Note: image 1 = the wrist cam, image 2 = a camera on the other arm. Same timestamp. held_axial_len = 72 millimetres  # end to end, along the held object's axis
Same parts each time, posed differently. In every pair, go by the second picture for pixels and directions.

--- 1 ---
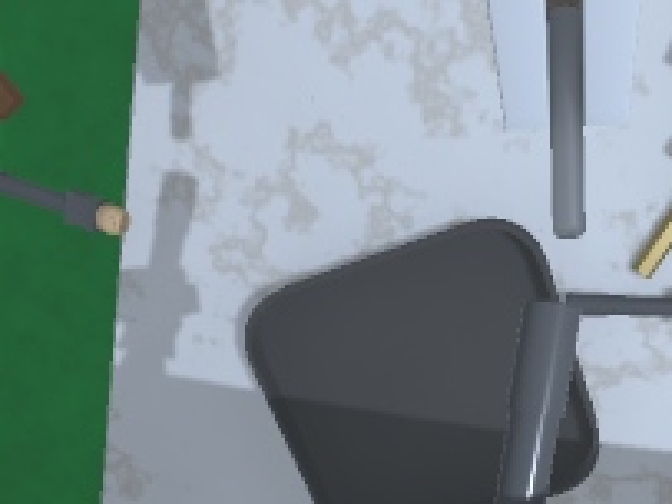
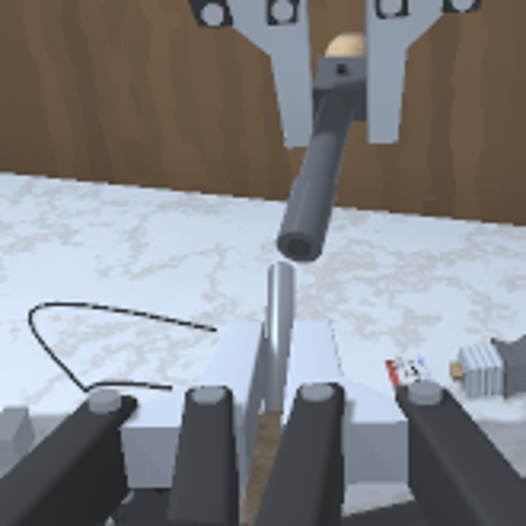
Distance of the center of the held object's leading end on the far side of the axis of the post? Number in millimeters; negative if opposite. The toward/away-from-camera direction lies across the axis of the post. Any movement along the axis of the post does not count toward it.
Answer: +5.0

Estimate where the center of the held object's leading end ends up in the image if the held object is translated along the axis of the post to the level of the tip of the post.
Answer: [298, 284]

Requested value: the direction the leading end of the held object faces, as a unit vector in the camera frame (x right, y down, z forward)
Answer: [-0.21, 0.74, -0.64]

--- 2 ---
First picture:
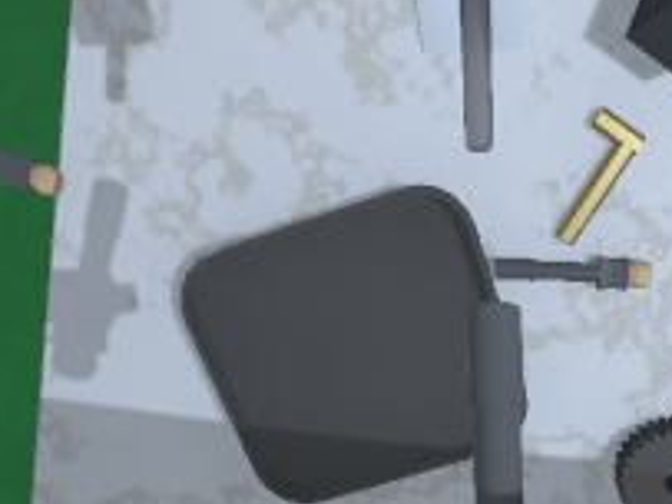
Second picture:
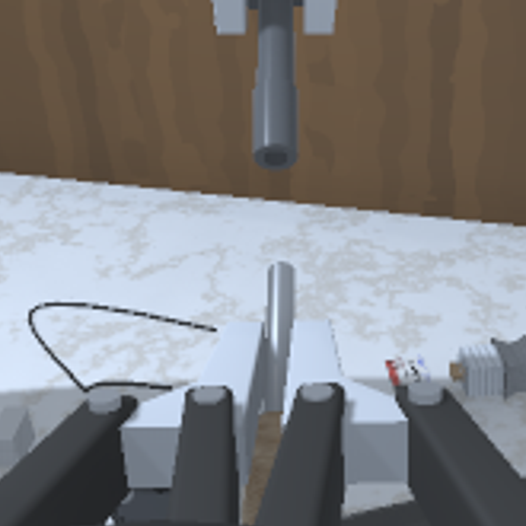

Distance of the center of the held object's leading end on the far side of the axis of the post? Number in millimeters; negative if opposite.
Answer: -2.6

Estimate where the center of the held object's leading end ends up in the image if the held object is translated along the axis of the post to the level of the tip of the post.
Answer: [271, 258]

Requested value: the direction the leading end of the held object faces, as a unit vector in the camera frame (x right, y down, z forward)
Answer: [0.00, 0.89, -0.45]
